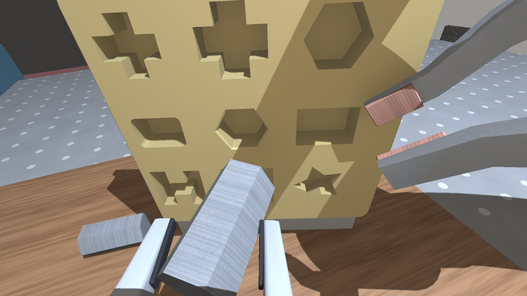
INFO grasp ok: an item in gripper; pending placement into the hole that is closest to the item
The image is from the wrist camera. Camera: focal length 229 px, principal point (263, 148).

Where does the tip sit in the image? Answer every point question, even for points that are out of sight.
(246, 180)
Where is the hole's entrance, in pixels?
(242, 130)
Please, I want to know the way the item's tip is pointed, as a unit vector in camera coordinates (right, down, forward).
[0.31, -0.66, 0.69]
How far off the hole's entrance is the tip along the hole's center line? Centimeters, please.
3.3 cm
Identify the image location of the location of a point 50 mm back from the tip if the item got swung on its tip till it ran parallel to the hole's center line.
(237, 285)
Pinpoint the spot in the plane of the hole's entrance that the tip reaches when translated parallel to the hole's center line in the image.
(249, 142)
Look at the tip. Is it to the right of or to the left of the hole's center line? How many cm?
Right, 0.6 cm
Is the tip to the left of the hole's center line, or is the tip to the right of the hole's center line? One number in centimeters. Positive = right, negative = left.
+0.6
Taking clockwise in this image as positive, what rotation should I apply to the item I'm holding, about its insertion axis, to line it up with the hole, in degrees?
-5°
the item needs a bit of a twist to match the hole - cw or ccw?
ccw
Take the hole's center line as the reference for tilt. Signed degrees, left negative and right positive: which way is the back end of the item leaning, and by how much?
-17°
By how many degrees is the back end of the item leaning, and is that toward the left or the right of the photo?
17°, toward the left.
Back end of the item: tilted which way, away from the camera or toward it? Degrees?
Away from the camera, 9°
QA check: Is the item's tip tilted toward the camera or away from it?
The tip is tilted 9° toward the camera.
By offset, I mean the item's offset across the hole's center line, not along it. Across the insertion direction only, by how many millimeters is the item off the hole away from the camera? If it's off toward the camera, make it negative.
+8 mm
